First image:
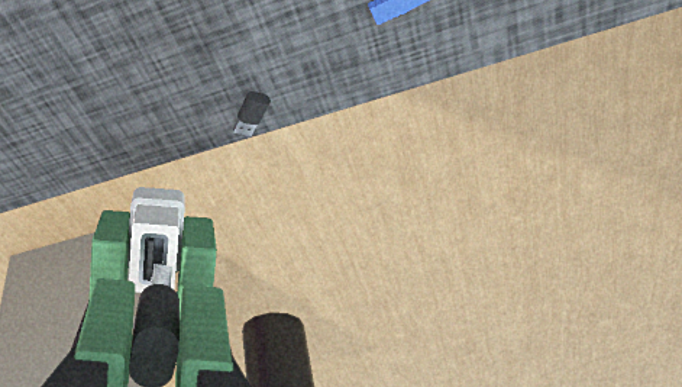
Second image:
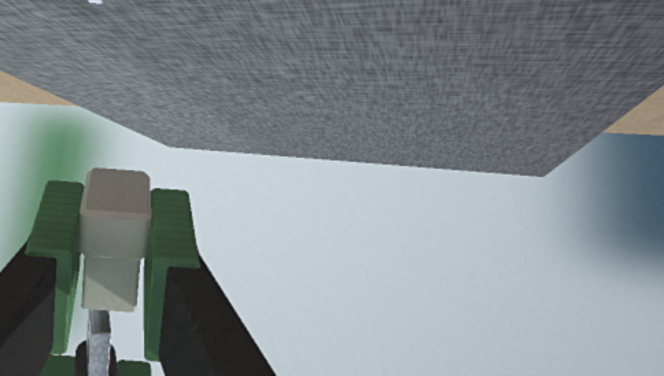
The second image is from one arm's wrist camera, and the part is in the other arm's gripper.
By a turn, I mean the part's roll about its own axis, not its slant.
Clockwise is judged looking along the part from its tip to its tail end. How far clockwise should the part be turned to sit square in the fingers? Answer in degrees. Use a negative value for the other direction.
6.9
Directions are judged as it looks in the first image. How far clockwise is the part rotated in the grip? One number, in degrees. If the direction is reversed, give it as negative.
6.9
